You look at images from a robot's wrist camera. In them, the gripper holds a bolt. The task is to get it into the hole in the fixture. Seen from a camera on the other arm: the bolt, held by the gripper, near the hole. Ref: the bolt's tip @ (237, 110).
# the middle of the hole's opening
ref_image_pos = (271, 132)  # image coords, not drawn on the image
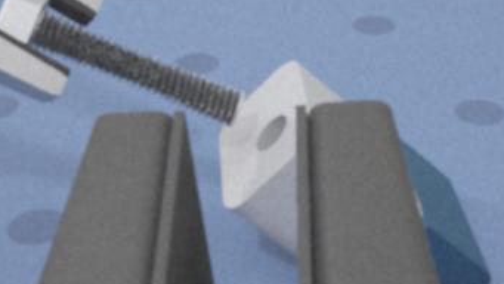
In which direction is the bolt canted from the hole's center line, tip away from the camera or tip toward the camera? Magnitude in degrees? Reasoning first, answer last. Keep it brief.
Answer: If it were straight, the bolt would be seen about 68° from end-on
It's seen about 83° from end-on
Its rear end leans 83 - 68 = 15° away from the camera, so its tip points toward the camera
Answer: toward, 15°
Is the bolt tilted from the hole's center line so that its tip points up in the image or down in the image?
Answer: up
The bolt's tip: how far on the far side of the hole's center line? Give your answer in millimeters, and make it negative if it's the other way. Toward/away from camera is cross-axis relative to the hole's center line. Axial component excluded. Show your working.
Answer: Tip at (237, 110), hole at (271, 132)
Gap along the axis ≈ 7.2 mm
Pushed straight in, it lands at (263, 130)
Its miss has a component of 7.5 px away from the camera
Scale that way ≈ 2.07 px/mm
Offset = 7.5 / 2.07 = 3.6 mm
Answer: 3.6
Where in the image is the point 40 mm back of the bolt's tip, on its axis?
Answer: (47, 32)
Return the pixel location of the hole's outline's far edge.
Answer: (264, 127)
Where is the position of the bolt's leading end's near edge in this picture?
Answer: (238, 113)
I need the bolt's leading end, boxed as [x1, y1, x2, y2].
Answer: [230, 92, 245, 128]
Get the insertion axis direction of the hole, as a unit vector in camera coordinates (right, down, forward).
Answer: [0.72, 0.57, 0.39]
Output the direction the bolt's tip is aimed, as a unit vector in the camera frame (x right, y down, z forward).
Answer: [0.92, 0.38, 0.13]
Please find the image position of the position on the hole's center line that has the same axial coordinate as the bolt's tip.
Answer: (245, 112)
